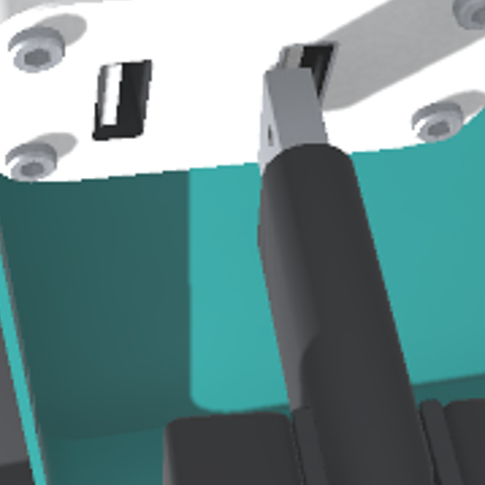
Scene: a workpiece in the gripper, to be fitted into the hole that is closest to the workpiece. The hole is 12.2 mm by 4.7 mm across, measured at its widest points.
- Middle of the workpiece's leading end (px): [283, 112]
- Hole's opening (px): [299, 84]
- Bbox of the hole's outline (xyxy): [266, 43, 335, 123]
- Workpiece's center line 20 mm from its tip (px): [318, 266]
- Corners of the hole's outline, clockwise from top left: [285, 47], [335, 43], [313, 118], [266, 123]
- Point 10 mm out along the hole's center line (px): [323, 169]
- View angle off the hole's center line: 56°
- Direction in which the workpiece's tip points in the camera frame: [-0.02, -0.72, 0.69]
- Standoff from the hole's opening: 1.4 mm
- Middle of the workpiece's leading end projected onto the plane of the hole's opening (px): [280, 101]
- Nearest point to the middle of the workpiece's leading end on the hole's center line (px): [303, 95]

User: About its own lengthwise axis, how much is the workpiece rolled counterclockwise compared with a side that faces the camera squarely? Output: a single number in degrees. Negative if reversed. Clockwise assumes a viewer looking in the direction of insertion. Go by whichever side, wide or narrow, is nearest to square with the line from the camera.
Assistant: -13

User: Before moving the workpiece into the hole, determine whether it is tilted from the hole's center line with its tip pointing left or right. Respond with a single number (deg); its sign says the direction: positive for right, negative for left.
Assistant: 1

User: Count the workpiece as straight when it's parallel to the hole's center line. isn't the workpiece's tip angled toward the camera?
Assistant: no

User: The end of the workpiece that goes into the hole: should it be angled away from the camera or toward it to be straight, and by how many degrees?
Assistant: Toward the camera, 12°

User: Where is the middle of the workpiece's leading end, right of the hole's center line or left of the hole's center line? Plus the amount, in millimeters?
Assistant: 2.2 mm left

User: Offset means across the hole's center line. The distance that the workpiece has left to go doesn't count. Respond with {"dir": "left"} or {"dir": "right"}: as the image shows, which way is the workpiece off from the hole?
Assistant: {"dir": "left"}

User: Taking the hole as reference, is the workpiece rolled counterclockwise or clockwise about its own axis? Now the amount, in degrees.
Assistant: 3° counterclockwise

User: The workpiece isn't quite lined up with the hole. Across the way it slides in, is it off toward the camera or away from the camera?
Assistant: away

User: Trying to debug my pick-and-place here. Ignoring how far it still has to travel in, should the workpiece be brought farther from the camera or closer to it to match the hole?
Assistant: Closer
